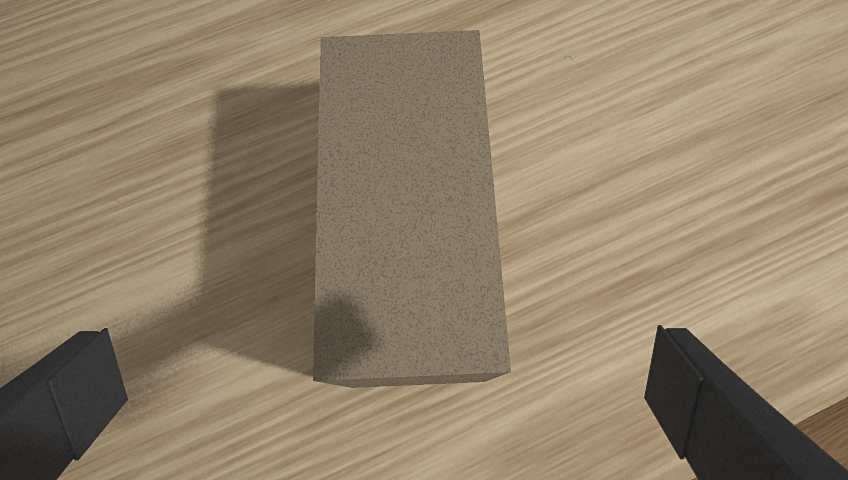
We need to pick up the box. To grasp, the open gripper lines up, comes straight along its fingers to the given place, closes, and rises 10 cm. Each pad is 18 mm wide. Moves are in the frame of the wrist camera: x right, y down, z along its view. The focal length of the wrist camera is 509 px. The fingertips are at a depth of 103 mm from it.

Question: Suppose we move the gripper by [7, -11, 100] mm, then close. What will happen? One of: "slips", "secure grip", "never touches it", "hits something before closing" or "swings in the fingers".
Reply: secure grip

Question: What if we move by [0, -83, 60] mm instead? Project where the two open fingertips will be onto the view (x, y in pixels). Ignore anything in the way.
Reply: [230, 61] and [566, 57]

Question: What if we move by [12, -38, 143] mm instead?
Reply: [319, 214] and [543, 213]

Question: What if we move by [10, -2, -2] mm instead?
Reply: [159, 357] and [704, 354]

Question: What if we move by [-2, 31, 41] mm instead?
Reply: [199, 436] and [578, 435]
